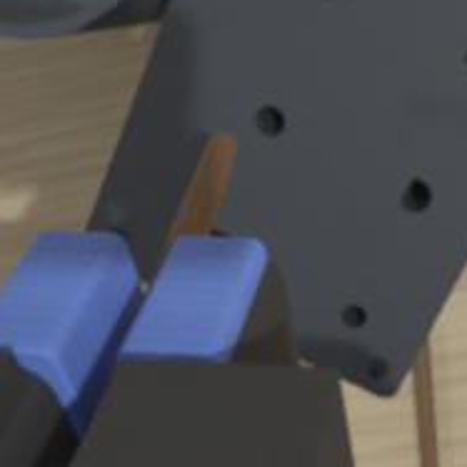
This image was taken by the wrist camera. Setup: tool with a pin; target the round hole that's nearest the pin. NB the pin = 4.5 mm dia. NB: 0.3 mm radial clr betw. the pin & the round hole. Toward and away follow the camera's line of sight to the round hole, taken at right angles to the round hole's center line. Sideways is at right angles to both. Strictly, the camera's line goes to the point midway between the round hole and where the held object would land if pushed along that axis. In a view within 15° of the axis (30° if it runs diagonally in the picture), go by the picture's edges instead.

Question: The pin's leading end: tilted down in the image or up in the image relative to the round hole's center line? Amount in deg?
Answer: up, 20°

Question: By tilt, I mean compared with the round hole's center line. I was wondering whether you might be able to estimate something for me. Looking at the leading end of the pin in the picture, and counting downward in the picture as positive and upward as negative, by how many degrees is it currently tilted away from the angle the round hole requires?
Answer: -20°

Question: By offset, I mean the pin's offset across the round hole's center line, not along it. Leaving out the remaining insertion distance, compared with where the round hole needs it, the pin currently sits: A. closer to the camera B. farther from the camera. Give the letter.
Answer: B

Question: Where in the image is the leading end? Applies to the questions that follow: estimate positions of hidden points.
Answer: (223, 145)

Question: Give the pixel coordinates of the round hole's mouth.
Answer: (269, 121)

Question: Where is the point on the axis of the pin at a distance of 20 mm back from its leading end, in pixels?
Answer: (194, 221)

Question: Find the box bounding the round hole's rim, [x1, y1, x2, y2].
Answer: [255, 106, 284, 136]

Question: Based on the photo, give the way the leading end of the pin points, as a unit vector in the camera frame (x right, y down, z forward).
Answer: [-0.02, -0.61, 0.80]

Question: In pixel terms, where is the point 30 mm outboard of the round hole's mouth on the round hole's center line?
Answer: (206, 156)

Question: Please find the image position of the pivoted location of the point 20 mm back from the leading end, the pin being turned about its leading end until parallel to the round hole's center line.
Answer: (170, 174)

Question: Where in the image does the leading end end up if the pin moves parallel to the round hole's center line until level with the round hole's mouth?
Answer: (265, 122)

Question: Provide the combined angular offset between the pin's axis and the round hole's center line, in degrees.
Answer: 20°
